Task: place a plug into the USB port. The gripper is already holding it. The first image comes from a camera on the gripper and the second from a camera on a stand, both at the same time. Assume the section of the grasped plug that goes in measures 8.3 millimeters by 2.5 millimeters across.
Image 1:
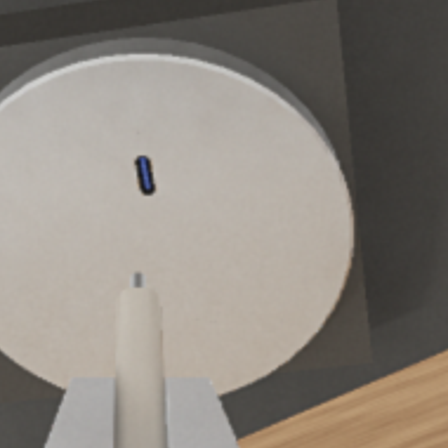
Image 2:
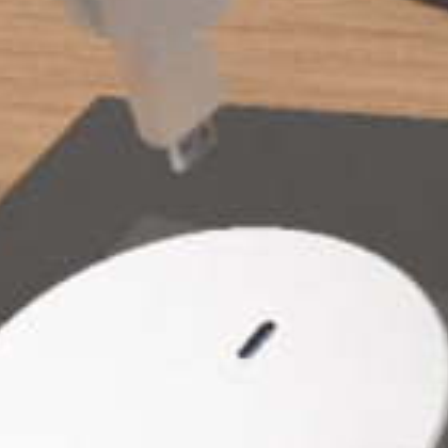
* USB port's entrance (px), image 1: [145, 175]
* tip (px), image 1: [138, 293]
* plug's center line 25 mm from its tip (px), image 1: [140, 417]
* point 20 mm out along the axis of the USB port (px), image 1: [142, 235]
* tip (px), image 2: [195, 154]
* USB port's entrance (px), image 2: [257, 340]
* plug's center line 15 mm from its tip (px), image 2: [169, 75]
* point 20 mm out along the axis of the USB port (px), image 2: [223, 238]
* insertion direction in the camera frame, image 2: [0.28, 0.86, 0.43]
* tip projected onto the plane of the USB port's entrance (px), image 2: [255, 339]
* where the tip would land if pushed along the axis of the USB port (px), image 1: [143, 175]
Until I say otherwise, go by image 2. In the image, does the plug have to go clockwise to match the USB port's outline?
No.
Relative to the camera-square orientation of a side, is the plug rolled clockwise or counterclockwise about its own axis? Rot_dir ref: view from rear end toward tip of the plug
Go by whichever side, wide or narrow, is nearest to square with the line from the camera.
counterclockwise
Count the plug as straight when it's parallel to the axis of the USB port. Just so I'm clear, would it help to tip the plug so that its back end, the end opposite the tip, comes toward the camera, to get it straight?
No
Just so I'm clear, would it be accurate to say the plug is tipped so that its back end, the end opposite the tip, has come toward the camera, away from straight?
Yes
